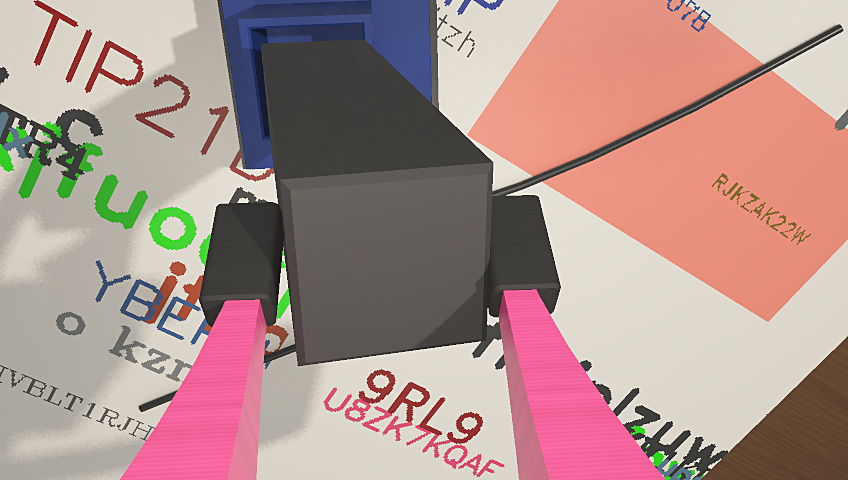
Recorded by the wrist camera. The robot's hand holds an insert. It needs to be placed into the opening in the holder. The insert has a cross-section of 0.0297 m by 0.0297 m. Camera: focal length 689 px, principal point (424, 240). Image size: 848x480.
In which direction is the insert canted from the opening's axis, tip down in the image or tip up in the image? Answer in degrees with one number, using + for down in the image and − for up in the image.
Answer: 1

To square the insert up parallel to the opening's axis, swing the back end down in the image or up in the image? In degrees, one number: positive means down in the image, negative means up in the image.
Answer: 1

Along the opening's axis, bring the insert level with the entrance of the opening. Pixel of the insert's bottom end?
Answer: (319, 82)

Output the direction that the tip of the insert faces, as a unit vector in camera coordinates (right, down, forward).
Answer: [-0.23, -0.41, 0.88]

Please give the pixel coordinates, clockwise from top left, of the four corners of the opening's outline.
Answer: (249, 29), (361, 24), (368, 132), (264, 137)

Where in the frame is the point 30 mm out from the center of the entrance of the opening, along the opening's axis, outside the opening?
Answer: (303, 107)

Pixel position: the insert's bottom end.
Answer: (316, 92)

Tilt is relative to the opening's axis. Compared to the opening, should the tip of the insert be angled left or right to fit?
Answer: Right.

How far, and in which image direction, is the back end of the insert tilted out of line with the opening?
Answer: 9° to the right

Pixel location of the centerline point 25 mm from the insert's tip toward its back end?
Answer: (325, 112)

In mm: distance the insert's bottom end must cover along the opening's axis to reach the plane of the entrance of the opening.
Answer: Can't tell exactly from nearly end-on: probably 4 to 28 mm. A side view would settle it.

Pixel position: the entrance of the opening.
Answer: (311, 82)

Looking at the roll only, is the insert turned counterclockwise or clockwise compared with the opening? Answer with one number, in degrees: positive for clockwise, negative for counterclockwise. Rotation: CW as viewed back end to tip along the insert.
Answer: 2

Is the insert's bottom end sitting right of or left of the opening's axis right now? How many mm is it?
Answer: 2.5 mm right

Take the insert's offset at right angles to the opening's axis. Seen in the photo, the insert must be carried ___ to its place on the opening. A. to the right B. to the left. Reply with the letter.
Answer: B

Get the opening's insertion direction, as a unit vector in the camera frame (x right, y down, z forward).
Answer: [-0.07, -0.43, 0.90]
